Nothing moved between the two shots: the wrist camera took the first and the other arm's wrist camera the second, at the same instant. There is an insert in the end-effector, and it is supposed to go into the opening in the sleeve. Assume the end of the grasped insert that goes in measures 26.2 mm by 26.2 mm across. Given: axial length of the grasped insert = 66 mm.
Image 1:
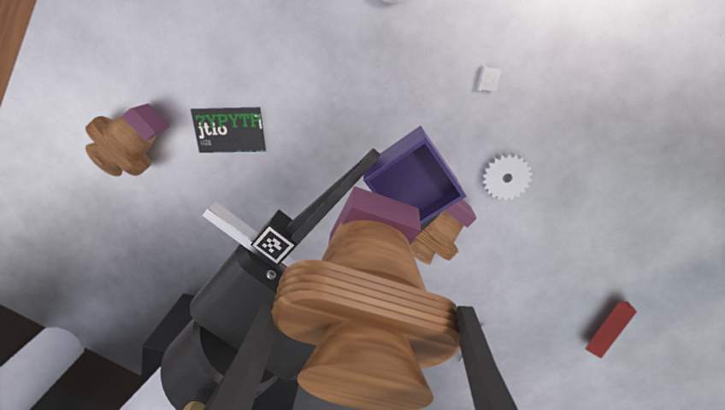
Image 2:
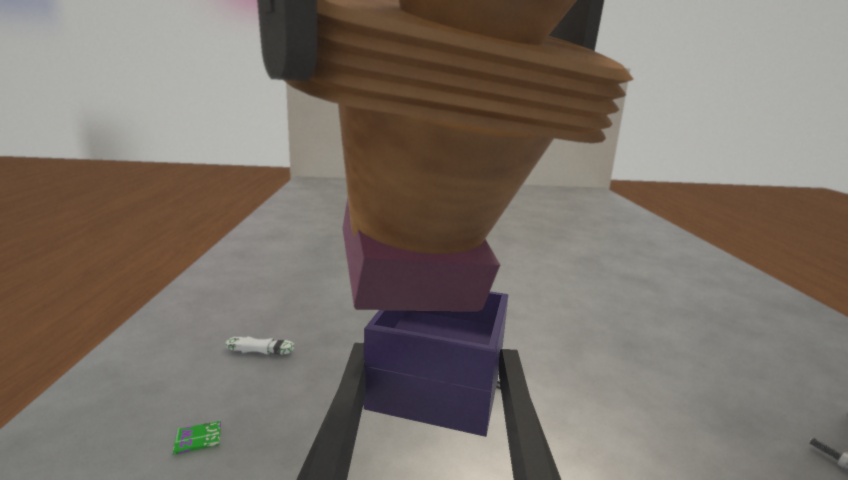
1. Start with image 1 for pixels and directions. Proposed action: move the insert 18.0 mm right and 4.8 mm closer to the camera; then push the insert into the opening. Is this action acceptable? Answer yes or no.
No. Swing the insert's rear end 2° right and 18° closer to the camera, pivoting on its tip. Turn it 30° clockwise, as seen from its rear end. Then make that move, and guide it straight in.
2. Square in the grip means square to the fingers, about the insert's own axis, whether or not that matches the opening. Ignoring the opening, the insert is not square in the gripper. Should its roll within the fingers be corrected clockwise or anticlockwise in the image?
Anticlockwise
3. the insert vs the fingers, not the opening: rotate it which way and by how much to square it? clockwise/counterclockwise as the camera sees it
counterclockwise, 21°
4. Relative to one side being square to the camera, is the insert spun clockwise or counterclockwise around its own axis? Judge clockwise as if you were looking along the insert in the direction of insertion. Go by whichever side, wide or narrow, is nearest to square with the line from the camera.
clockwise
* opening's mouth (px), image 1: [415, 188]
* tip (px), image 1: [373, 219]
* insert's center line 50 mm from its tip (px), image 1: [368, 335]
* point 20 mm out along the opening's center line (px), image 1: [419, 207]
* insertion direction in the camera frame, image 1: [0.04, -0.38, 0.92]
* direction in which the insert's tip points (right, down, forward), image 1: [0.04, -0.65, 0.76]
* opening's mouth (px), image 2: [442, 308]
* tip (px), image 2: [406, 270]
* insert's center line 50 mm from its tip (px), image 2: [472, 28]
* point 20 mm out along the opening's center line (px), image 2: [447, 236]
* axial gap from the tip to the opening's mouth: 17.0 mm
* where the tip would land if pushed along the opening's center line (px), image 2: [404, 339]
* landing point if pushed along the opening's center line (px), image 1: [373, 202]
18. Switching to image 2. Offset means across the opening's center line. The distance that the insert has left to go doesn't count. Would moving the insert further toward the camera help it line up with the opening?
No
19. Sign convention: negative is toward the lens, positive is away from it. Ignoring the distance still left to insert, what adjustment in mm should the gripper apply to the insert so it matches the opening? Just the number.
16.3
